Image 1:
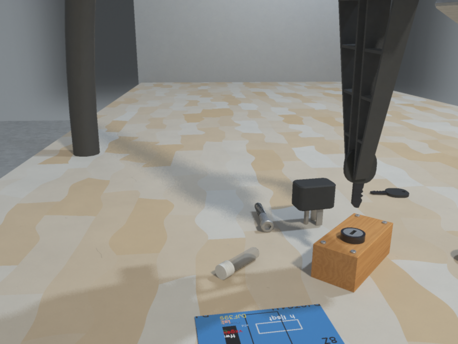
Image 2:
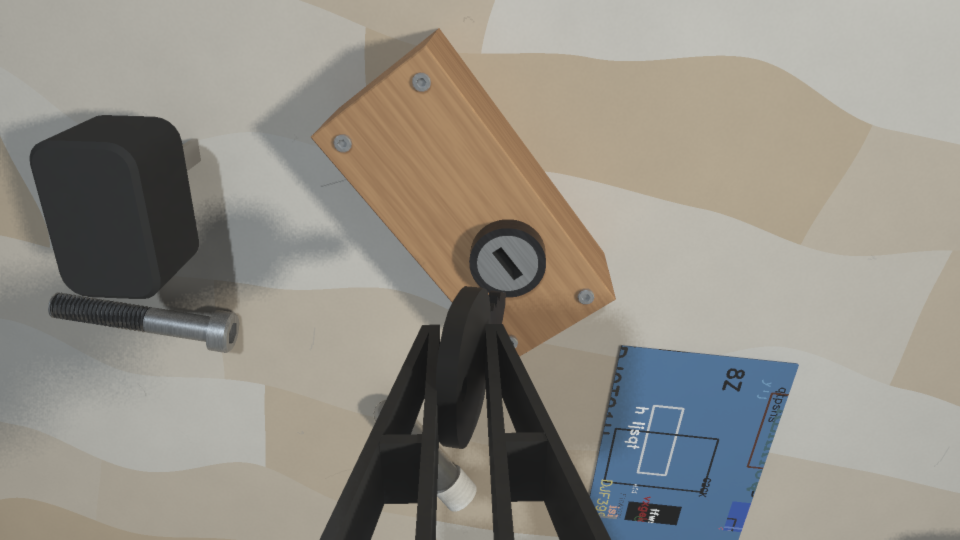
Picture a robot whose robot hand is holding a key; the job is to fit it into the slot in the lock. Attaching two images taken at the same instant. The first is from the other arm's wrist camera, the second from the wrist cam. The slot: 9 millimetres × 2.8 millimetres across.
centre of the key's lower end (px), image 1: (356, 207)
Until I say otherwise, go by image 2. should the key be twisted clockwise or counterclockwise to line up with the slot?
counterclockwise
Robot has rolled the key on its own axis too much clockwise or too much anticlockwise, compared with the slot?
clockwise
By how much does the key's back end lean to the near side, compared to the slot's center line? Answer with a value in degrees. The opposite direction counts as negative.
5
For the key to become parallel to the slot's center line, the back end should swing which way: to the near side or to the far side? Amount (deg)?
far side, 5°
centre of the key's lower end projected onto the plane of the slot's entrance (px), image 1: (354, 231)
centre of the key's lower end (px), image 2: (500, 297)
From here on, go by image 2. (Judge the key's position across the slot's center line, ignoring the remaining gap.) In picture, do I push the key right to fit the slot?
Yes
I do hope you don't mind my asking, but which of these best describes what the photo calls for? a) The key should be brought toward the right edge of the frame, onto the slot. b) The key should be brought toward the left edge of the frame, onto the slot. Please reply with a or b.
a
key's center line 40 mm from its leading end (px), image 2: (452, 390)
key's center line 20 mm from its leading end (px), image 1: (358, 181)
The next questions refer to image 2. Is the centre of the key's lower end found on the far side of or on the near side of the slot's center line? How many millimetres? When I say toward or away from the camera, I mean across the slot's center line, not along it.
near side, 1.5 mm
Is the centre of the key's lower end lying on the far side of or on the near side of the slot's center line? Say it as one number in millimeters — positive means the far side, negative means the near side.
-1.5
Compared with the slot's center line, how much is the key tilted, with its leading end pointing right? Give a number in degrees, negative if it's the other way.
10
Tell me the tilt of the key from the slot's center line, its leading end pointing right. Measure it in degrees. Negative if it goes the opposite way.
10
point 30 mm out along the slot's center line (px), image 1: (356, 195)
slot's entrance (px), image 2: (507, 263)
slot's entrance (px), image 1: (353, 232)
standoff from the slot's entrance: 19.8 mm
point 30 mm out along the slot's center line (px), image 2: (505, 328)
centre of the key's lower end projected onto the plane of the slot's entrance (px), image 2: (502, 257)
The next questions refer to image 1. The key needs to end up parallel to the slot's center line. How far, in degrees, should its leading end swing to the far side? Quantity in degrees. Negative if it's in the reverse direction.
11
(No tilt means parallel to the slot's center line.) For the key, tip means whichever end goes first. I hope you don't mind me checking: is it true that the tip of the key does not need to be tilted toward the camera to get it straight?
Yes
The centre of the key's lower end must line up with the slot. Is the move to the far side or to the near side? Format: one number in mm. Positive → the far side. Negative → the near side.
-1.9
